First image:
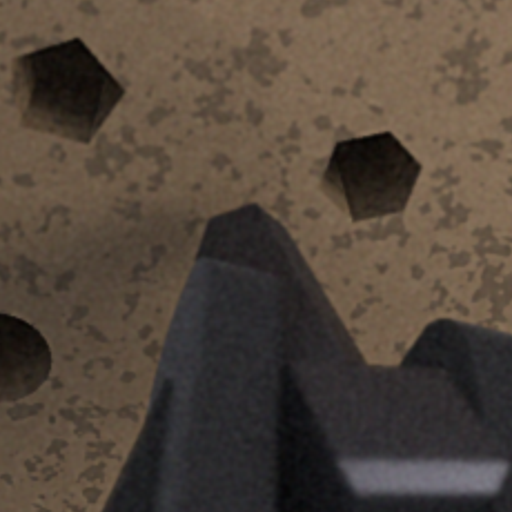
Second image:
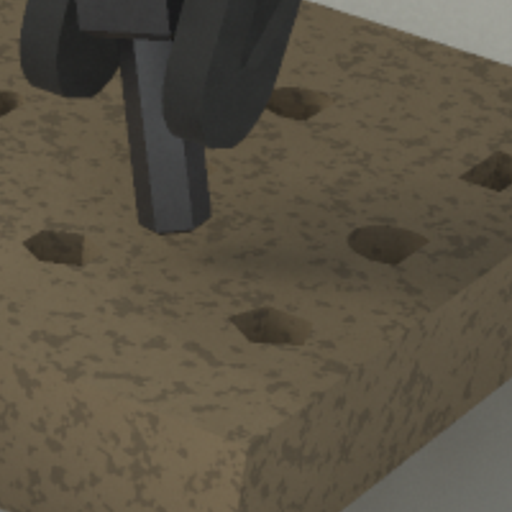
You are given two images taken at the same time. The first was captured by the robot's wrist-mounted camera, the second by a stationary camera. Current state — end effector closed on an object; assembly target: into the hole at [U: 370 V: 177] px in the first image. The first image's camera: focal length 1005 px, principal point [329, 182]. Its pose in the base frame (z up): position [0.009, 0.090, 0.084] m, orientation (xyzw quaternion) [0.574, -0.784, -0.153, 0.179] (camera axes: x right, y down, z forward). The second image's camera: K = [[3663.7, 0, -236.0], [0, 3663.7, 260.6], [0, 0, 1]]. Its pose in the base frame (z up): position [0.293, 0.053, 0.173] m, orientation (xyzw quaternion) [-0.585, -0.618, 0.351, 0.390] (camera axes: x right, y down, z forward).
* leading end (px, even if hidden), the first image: [239, 240]
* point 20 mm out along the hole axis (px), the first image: [418, 327]
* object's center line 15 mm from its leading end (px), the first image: [304, 367]
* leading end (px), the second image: [175, 224]
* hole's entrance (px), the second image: [62, 247]
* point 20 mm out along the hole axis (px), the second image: [85, 59]
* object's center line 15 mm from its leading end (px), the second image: [158, 77]
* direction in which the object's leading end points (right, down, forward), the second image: [0.14, 0.94, 0.32]
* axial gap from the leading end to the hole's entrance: 3.3 mm
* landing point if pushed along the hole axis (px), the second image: [171, 254]
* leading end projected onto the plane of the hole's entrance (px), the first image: [238, 219]
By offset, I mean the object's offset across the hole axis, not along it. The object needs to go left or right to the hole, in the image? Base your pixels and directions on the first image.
Right
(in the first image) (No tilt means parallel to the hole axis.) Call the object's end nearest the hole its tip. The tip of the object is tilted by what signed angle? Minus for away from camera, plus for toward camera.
+5.9°
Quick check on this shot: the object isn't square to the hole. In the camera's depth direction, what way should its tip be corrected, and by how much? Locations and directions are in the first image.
Away from the camera, 5.9°
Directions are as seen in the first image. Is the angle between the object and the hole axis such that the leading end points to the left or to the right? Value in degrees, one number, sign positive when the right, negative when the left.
-13.3
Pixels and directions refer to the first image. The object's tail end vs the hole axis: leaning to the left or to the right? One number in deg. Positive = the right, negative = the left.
13.3
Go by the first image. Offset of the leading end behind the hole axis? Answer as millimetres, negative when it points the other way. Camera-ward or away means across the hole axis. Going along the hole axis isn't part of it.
1.6
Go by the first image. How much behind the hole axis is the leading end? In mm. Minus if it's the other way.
1.6
